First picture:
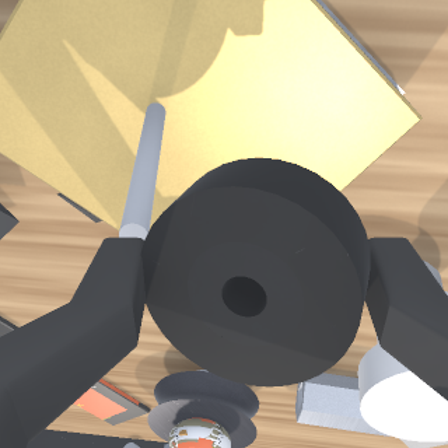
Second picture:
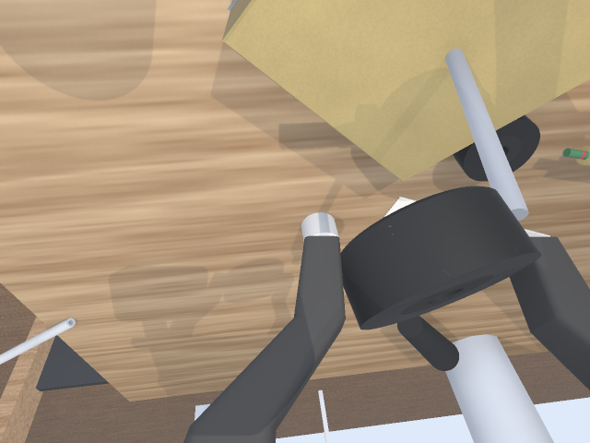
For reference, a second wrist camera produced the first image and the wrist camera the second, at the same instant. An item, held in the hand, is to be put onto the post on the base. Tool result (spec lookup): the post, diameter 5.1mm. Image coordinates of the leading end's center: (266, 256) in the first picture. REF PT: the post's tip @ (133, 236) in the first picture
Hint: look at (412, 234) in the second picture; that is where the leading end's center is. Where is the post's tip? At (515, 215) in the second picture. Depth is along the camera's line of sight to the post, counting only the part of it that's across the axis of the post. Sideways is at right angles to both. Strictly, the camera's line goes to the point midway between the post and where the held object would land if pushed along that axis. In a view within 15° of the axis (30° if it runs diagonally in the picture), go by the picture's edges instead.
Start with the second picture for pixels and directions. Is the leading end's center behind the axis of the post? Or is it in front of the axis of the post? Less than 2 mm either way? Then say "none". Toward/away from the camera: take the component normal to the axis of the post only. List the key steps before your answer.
The second picture: leading end at (412, 234), post at (515, 215)
The first picture: leading end at (266, 256), post at (133, 236)
Let g be the gap along the axis, d the offset away from the second picture's camera, and s the offset to the right in the second picture
s ≈ -19.8 mm
In the second picture it looks -1.9 mm out along the axis: 0.86 g + 0.5 d + 0.06 s = -1.9
In the first picture it looks -1.0 mm out along the axis: 0.55 g - 0.6 d + 0.58 s = -1.0
Solving: g = 6.1 mm, d = -11.9 mm
Final answer: in front

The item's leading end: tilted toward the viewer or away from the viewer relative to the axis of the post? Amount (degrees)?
16° toward

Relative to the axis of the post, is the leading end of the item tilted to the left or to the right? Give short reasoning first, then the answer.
Leading end at (412, 234)
10 mm back along its center line: (436, 279)
If it were straight, that would be at (420, 279)
The difference has a component of 13.8 px to the right
At about 5.5 px/mm, that's 13.8 / 5.5 = 2.5 mm
Its rear end leans asin(2.5 / 10) = 14° that way, so its leading end points to the left
Final answer: left
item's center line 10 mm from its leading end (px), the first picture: (250, 285)
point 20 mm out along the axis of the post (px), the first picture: (120, 309)
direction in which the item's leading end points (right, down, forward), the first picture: [0.32, -0.51, 0.80]
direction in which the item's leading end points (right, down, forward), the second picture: [-0.31, -0.84, 0.44]
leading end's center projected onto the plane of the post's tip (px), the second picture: (408, 210)
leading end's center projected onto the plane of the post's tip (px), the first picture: (263, 236)
